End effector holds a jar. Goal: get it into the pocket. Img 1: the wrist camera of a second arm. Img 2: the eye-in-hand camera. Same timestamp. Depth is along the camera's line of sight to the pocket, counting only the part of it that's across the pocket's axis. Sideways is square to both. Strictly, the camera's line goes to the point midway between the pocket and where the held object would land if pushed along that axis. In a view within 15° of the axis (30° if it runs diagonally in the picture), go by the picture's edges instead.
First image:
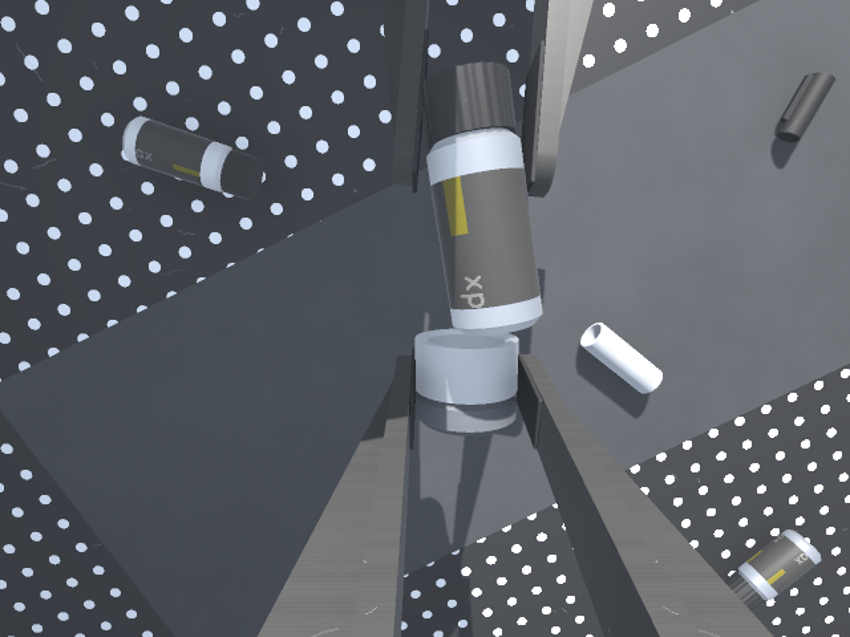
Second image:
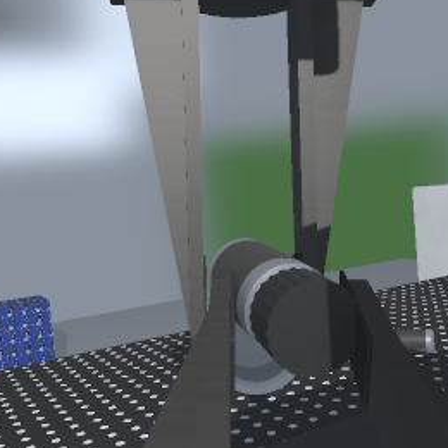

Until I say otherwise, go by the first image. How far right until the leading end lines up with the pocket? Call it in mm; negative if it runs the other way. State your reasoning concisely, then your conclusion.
Leading end at x=498, y=326, pocket at x=466, y=337
Gap along the axis ≈ 7.2 mm
Pushed straight in, it lands at x=497, y=357
Its miss has a component of 31.0 px right
Scale that way ≈ 3.92 px/mm
Offset = 31.0 / 3.92 = 7.9 mm
=> -7.9
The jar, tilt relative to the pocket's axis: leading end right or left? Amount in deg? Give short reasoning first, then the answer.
Leading end at x=498, y=326
50 mm back along its center line: x=465, y=99
If it were straight, that would be at x=503, y=95
The difference has a component of 38.2 px left
At about 4.73 px/mm, that's 38.2 / 4.73 = 8.1 mm
Its rear end leans asin(8.1 / 50) = 9° that way, so its leading end points right
=> Right, 9°
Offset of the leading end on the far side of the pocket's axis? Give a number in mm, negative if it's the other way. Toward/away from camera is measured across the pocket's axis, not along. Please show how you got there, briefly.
The first image: leading end at x=498, y=326, pocket at x=466, y=337
The second image: leading end at x=242, y=273, pocket at x=257, y=347
Let g be the gap along the axis, d the offset away from the first image's camera, and s the offset to the right in the first image
s ≈ 7.9 mm
In the first image it looks 2.6 mm out along the axis: 0.98 g + 0.2 d - 0.01 s = 2.6
In the second image it looks -20.1 mm out along the axis: 0.33 g + 0.83 d - 0.44 s = -20.1
Solving: g = 7.4 mm, d = -23.0 mm
=> -23.0
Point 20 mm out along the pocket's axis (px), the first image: x=467, y=266
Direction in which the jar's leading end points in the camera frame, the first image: [0.16, 0.98, 0.15]
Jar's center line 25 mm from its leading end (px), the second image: x=269, y=294
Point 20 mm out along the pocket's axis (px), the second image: x=267, y=371
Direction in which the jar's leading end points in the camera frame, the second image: [-0.23, -0.12, 0.97]
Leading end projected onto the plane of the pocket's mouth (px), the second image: x=239, y=268
